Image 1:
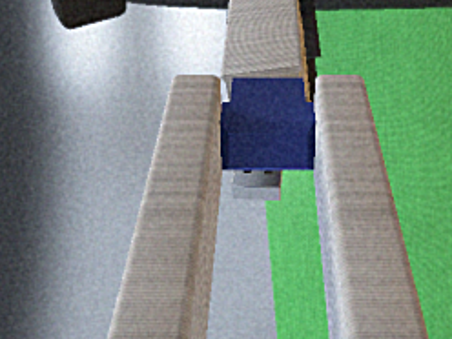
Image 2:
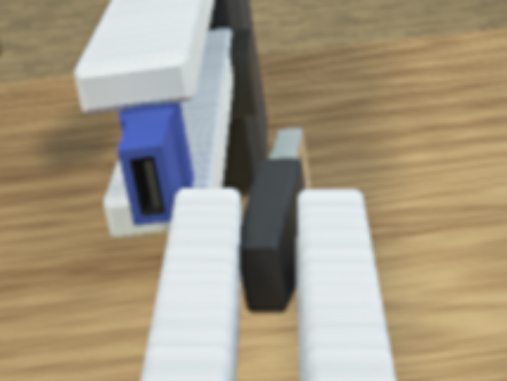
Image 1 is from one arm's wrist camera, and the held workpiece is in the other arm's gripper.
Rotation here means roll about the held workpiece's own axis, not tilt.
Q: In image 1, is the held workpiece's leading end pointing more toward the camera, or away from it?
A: toward
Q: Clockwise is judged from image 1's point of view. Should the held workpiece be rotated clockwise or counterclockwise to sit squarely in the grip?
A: counterclockwise
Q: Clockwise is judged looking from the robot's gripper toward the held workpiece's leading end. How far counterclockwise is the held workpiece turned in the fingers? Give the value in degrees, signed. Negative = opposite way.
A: +8
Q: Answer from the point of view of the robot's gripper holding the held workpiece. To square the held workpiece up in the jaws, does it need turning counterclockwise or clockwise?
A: clockwise
